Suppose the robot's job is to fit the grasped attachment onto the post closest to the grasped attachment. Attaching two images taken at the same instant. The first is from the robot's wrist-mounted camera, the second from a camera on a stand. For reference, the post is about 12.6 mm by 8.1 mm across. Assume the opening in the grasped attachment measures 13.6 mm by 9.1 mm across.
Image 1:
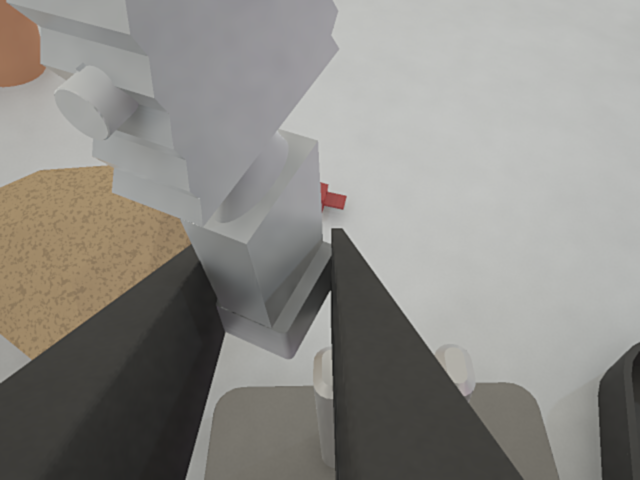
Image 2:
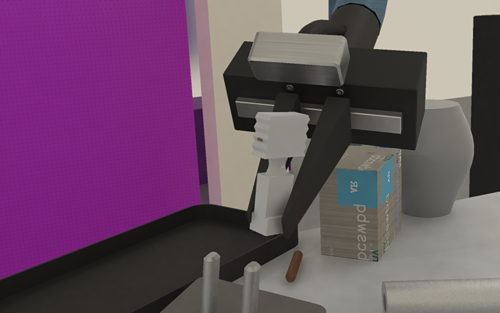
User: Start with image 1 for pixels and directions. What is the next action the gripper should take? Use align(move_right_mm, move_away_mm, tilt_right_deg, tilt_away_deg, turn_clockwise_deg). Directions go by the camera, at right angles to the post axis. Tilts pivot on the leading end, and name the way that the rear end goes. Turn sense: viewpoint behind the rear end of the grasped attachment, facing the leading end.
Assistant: align(8.4, -1.5, 1, 5, -26)
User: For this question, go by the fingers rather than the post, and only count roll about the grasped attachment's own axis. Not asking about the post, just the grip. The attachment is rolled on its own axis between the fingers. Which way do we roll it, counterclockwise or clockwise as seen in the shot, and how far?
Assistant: Counterclockwise, 26°
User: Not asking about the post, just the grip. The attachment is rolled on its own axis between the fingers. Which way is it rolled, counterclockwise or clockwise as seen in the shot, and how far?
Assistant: Clockwise, 26°
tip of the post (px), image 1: (331, 367)
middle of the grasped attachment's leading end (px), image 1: (281, 303)
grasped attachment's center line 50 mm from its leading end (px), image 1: (227, 70)
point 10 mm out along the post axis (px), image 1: (330, 343)
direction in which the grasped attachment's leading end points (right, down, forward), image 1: [0.06, 0.60, 0.80]
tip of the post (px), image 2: (252, 264)
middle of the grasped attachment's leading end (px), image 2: (269, 230)
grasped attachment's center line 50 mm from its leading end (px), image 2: (279, 145)
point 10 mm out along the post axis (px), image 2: (253, 248)
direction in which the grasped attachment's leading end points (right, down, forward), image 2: [-0.11, 0.97, 0.20]
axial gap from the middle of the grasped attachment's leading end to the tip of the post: 23.6 mm
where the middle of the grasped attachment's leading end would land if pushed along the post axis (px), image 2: (266, 267)
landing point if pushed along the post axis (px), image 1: (292, 365)
